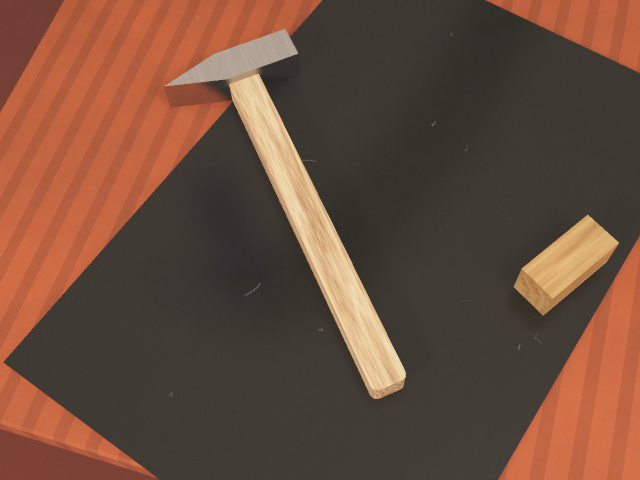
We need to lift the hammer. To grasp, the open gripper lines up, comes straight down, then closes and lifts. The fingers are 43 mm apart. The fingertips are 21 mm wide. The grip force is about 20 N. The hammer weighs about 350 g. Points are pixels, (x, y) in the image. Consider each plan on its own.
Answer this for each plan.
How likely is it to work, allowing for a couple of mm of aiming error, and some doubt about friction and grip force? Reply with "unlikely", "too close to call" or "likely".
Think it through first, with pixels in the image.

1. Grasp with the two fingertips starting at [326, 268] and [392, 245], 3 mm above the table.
Way in: a finger hits the hammer at [318, 244].
Answer: unlikely

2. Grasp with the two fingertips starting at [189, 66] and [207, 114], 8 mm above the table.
Way in: clear.
The fingers overlap it by 15 mm from their tips.
Width at the pads: 18 mm
Once gripped, the pads press on it about 15° from head-on.
Weight: about 350 g
Center of mass: [252, 90], 37 mm horizontally from the middle of where it's gripped
The pads can hold that.
Answer: likely
